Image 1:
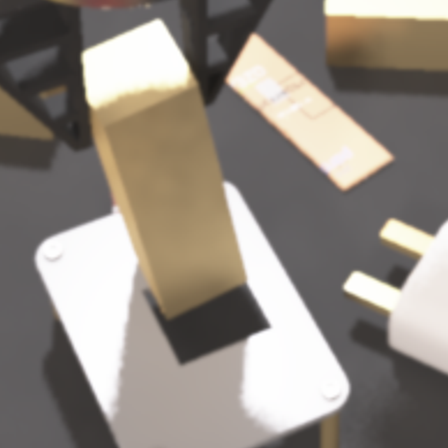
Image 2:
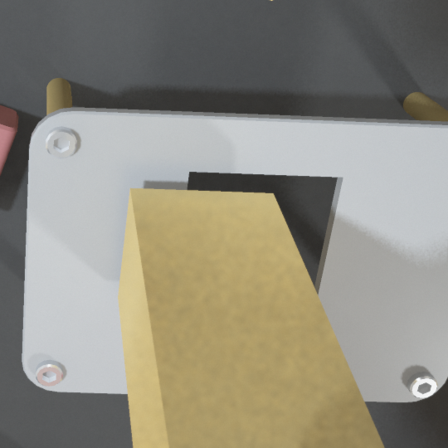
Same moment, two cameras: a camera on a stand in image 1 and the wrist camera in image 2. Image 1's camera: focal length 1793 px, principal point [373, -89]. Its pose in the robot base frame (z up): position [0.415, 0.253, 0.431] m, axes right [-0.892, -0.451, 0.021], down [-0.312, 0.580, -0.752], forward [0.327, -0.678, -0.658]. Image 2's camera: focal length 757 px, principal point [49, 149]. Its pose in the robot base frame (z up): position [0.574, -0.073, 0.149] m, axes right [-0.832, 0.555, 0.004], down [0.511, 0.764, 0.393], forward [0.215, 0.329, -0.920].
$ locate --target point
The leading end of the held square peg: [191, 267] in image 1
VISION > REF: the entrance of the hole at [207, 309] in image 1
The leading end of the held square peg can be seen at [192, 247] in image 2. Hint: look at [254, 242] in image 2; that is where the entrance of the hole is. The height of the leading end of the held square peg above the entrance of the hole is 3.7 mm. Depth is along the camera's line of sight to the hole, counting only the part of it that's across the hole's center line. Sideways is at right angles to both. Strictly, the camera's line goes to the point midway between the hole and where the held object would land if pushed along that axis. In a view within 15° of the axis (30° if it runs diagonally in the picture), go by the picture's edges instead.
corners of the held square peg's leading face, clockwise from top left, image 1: [133, 254], [213, 217], [249, 280], [167, 320]
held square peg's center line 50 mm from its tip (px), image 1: [157, 155]
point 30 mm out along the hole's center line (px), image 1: [202, 239]
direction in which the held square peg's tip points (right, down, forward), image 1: [0.10, 0.71, 0.70]
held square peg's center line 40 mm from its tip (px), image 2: [238, 434]
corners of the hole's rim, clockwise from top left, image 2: [189, 171], [343, 177], [315, 306], [172, 302]
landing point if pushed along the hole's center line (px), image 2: [188, 237]
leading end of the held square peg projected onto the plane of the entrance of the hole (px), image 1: [191, 275]
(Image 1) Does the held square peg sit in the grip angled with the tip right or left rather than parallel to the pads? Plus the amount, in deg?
right, 8°
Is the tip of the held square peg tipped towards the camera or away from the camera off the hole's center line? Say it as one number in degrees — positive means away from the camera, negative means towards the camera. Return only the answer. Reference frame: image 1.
2
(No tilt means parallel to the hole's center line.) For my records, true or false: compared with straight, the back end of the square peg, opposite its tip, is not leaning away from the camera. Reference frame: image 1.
True
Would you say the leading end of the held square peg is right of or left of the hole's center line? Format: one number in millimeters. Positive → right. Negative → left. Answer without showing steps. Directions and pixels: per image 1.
-4
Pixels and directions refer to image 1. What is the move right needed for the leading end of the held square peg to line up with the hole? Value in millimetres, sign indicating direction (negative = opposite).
4
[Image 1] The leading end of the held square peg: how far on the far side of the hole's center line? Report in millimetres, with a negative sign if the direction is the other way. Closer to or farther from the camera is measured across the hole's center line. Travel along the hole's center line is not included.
12
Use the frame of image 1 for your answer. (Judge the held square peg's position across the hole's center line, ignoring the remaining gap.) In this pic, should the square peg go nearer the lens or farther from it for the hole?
Nearer
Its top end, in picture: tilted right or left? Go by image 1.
left
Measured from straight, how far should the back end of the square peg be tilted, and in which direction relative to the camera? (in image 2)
7°, toward the camera
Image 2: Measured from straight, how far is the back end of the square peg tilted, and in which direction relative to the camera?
7°, away from the camera
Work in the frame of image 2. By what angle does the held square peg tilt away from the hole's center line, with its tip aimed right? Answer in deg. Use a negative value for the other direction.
4
